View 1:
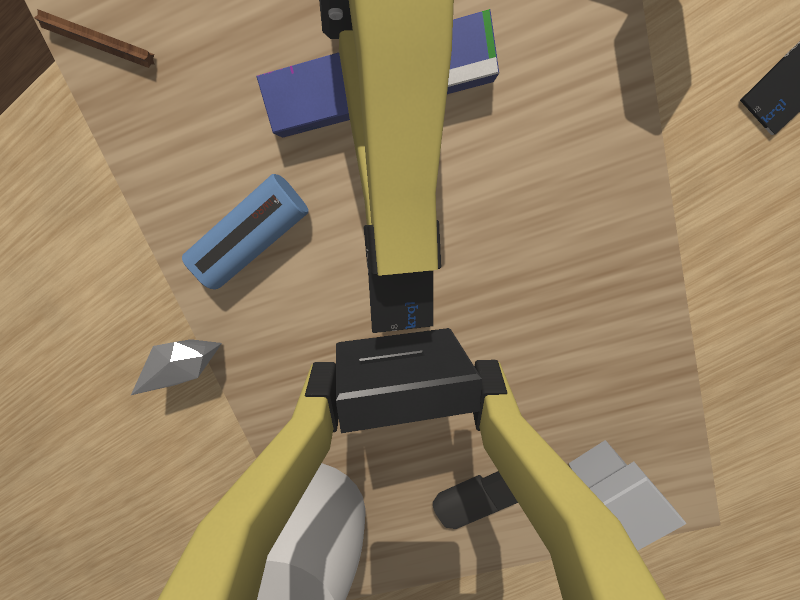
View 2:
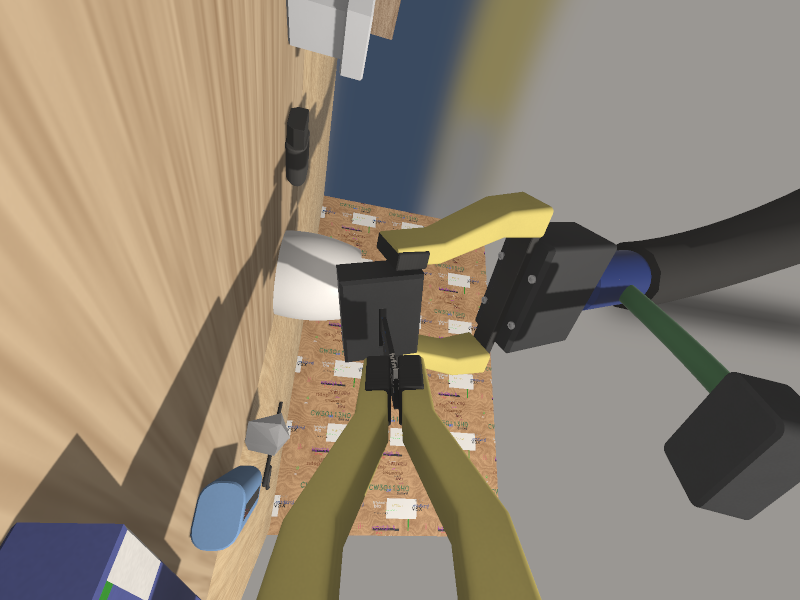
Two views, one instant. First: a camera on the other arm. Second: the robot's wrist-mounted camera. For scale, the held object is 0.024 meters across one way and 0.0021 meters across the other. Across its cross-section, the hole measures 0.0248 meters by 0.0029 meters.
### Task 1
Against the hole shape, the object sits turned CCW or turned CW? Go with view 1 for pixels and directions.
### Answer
CCW

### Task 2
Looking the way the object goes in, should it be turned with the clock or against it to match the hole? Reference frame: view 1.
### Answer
With it

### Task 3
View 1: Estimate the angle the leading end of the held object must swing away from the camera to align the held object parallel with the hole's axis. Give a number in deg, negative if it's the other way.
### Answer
3

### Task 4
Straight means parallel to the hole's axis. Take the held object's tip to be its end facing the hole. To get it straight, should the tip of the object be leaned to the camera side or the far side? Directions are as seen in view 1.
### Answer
Lean it 3° to the far side.

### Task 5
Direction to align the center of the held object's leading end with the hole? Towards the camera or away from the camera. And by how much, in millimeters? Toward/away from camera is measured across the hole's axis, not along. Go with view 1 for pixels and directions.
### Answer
Towards, 2 mm

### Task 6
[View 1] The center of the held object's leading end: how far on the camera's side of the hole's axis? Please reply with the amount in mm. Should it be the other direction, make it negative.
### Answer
-2
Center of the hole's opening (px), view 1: [391, 357]
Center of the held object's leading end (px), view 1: [403, 328]
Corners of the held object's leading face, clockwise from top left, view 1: [371, 331], [432, 324], [433, 326], [372, 333]
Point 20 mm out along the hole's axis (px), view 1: [388, 311]
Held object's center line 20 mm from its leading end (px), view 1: [401, 279]
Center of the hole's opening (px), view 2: [382, 328]
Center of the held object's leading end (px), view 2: [384, 337]
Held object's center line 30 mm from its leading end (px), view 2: [395, 386]
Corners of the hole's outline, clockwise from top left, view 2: [379, 310], [385, 309], [384, 346], [379, 347]
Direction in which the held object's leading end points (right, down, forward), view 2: [-0.17, -0.58, 0.79]
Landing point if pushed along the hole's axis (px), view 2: [380, 321]
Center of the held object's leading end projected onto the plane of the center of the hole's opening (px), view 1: [404, 354]

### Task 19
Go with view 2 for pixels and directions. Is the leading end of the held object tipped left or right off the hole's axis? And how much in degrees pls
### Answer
Right, 2°

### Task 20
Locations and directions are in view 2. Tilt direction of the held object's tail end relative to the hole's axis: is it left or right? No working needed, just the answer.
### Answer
Left
